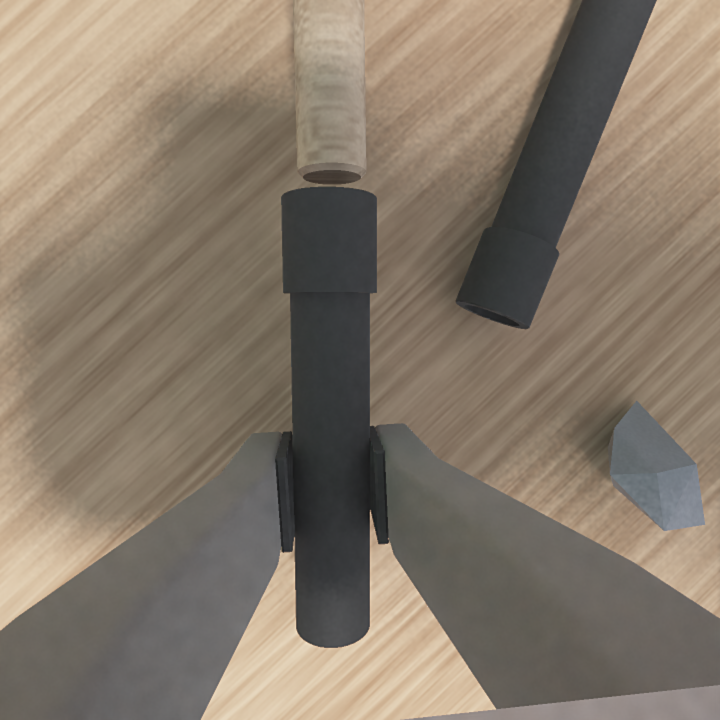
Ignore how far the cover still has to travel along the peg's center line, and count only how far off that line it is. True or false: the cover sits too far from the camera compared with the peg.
False
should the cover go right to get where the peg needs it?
yes
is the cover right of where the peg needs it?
no
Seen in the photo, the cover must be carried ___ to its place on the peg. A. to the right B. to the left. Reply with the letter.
A
